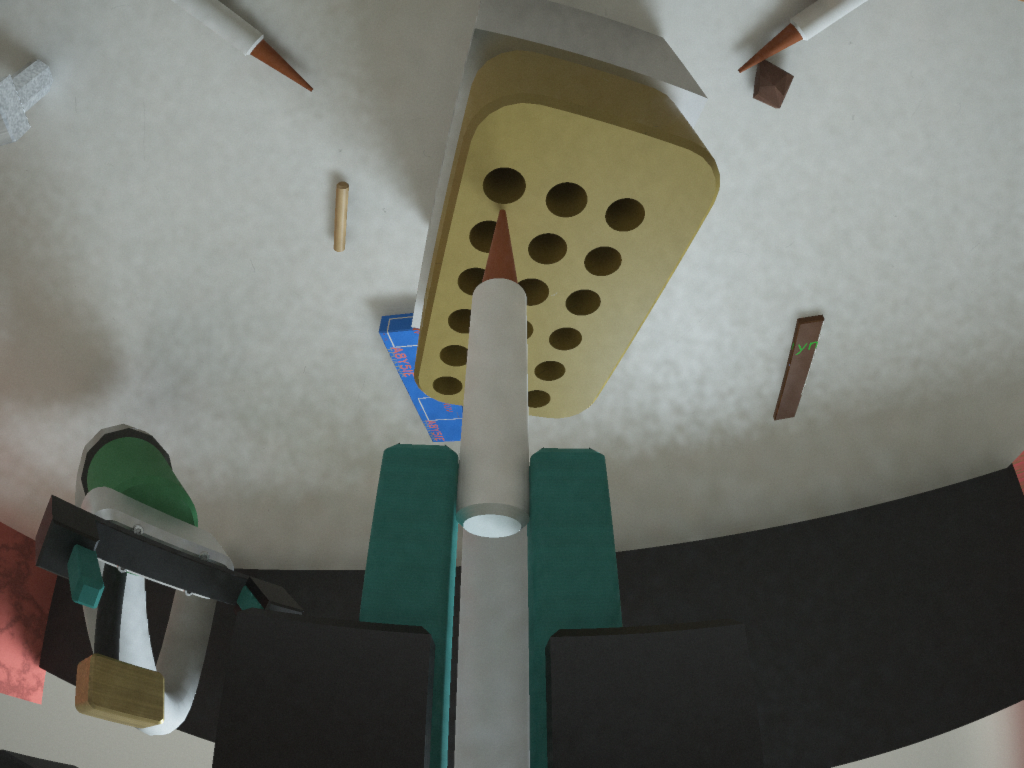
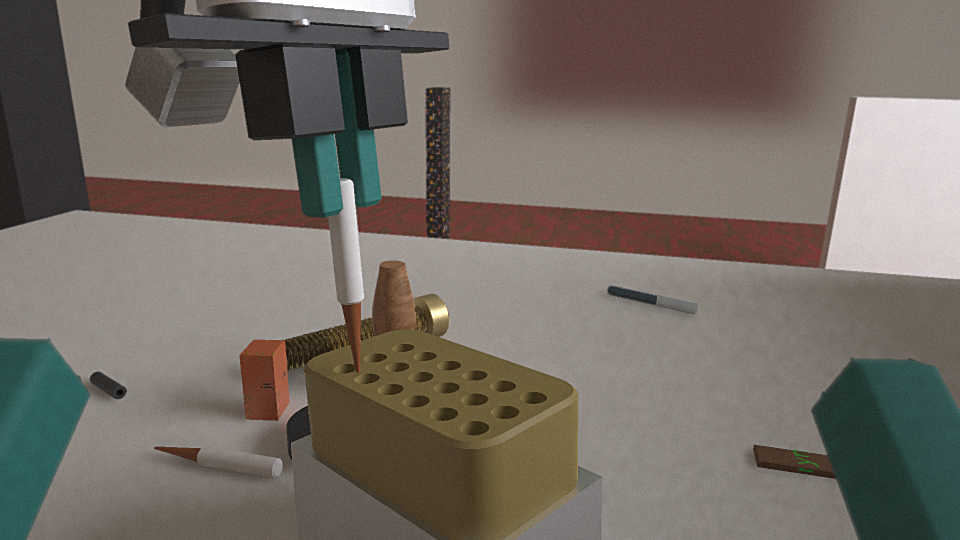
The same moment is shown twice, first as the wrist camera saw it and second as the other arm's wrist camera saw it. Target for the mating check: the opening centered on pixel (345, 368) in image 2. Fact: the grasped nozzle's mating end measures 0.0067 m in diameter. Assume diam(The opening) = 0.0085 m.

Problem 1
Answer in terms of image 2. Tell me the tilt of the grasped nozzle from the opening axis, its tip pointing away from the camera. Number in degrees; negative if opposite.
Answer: 1
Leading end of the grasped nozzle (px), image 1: [502, 212]
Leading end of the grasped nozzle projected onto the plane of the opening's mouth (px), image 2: [358, 372]
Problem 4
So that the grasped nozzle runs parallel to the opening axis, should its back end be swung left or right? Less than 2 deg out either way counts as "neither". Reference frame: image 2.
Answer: neither
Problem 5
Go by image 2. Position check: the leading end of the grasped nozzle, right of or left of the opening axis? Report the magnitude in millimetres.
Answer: Right, 4 mm
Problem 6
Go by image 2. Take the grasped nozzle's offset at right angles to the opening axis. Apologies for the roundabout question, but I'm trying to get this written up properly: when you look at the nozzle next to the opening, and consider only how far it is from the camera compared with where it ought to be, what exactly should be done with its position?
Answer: Move it farther from the camera
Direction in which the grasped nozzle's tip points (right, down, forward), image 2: [0.04, 0.96, 0.27]
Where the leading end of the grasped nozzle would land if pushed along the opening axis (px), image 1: [502, 211]
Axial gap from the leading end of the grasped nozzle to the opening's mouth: 0 mm
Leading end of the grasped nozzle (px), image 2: [358, 371]
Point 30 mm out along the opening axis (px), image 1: [505, 283]
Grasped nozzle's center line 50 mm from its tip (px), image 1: [495, 414]
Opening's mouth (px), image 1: [504, 186]
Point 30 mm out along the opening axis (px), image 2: [338, 286]
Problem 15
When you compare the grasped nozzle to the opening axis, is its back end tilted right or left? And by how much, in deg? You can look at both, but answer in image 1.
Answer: Left, 1 deg
